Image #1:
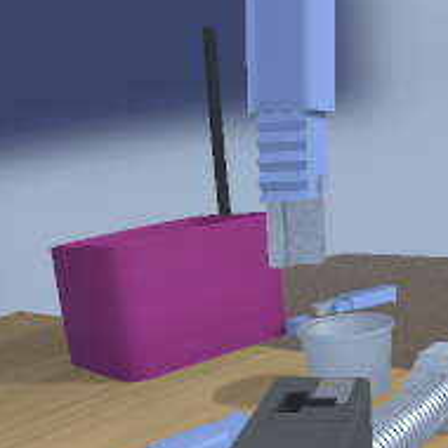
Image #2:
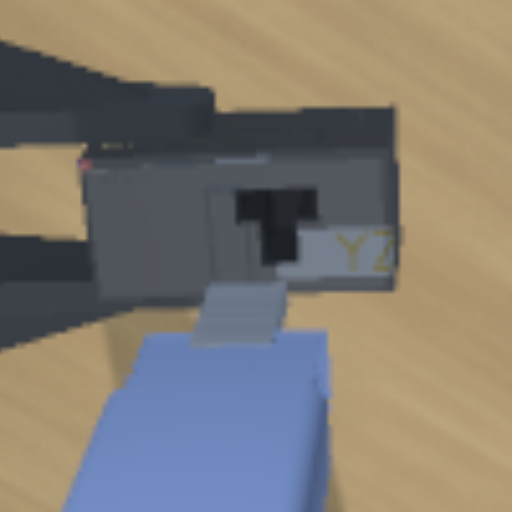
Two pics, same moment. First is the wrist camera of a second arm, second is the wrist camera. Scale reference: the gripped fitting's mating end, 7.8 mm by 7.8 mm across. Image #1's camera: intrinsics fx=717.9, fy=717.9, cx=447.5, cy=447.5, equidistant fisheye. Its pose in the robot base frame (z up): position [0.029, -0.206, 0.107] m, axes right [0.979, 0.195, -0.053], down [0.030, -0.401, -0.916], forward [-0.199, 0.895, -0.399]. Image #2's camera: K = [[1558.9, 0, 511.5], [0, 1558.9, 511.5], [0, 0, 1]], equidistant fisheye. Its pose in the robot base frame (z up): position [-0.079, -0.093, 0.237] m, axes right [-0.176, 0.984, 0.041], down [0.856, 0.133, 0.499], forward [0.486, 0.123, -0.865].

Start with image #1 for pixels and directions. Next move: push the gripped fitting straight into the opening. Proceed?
Yes. It's lined up and straight, so slide it straight in.
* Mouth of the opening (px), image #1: x=307, y=401
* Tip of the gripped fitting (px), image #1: x=299, y=262
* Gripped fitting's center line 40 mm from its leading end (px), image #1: x=293, y=7
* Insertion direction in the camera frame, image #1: [-0.01, 0.91, 0.42]
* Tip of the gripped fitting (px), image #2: x=251, y=316
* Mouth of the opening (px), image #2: x=278, y=227
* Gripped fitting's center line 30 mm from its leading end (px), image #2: x=207, y=473
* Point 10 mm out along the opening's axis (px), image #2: x=267, y=262
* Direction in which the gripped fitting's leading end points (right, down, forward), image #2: [-0.02, -0.55, 0.83]
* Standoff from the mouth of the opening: 23 mm
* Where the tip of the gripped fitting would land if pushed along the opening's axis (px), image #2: x=278, y=227
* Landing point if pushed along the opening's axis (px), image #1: x=307, y=401
